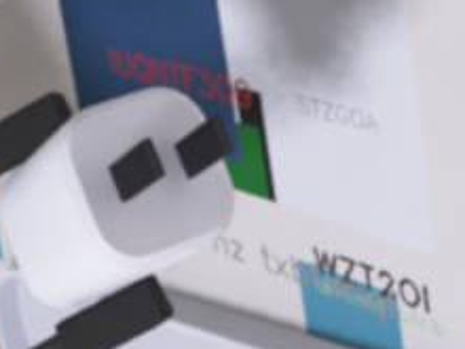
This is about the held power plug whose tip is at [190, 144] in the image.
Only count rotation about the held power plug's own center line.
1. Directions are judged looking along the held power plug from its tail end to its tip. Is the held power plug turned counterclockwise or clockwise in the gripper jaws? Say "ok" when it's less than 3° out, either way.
counterclockwise
